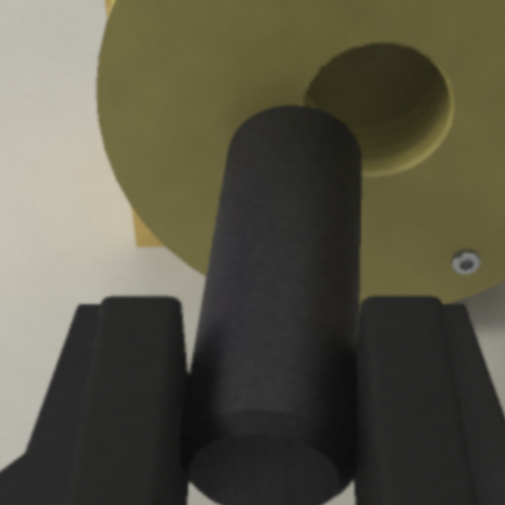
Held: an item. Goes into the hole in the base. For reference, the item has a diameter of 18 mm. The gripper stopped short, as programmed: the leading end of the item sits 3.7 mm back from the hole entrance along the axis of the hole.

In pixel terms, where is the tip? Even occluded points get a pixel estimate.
x=295, y=154
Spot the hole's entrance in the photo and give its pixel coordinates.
x=376, y=113
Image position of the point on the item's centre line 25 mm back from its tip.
x=282, y=288
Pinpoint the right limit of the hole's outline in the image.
x=450, y=105
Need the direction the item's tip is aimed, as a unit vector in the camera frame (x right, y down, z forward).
[0.08, -0.74, 0.67]
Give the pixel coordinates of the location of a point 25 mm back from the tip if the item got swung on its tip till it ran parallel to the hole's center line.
x=299, y=278
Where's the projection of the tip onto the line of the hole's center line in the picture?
x=378, y=128
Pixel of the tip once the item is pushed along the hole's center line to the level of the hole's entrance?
x=294, y=138
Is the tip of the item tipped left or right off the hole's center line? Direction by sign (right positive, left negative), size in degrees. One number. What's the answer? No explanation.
5
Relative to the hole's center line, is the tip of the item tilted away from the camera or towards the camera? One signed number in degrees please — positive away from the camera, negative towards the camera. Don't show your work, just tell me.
-3
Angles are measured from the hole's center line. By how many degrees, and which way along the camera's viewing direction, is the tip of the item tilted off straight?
3° toward the camera
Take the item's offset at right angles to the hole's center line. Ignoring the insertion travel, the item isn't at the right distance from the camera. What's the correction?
Bring it closer to the camera.
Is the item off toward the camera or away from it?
away
